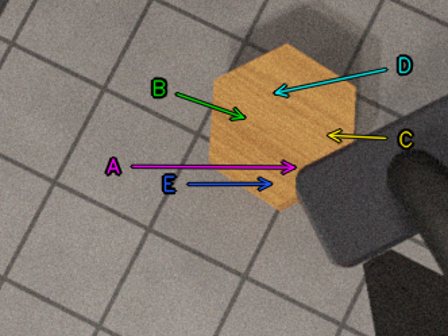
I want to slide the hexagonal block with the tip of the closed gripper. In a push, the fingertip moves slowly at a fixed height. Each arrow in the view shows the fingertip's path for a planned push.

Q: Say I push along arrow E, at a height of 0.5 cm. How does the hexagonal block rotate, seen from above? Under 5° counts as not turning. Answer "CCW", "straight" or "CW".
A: CCW
